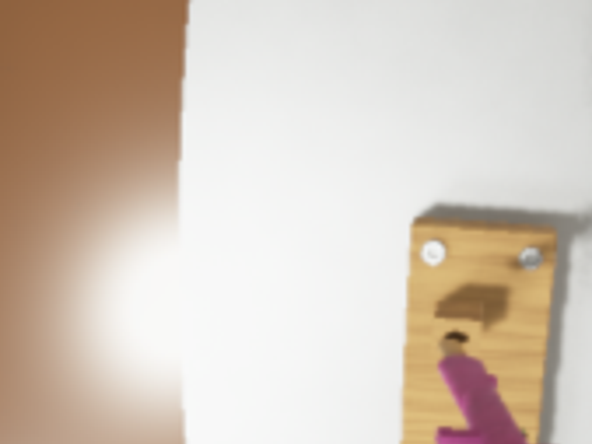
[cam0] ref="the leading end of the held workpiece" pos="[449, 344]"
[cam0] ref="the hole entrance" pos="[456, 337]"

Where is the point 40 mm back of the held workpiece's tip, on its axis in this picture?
[494, 429]

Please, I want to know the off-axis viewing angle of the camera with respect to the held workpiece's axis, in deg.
21 degrees

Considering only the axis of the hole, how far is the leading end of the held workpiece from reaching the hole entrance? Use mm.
Hard to tell at this size: about 2 to 22 mm. A closer look would settle it.

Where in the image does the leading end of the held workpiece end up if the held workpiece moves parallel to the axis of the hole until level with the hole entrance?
[451, 321]

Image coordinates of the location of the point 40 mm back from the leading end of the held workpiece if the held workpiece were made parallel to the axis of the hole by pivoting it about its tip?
[439, 424]

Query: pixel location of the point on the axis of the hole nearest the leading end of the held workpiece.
[453, 362]

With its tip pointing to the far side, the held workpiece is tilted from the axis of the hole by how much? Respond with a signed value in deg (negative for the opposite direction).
0

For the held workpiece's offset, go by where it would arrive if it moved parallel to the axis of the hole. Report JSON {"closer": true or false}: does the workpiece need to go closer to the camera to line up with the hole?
{"closer": false}

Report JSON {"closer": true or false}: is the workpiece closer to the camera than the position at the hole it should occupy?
{"closer": true}

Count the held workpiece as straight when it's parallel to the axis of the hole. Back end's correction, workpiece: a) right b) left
b

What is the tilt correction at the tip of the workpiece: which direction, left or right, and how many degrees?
Right, 12°

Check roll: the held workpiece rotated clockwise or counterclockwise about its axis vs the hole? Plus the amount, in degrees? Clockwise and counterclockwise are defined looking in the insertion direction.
Can't tell exactly from this view: somewhere between 18 degrees clockwise and 21 degrees counterclockwise. A closer look or another angle would help.
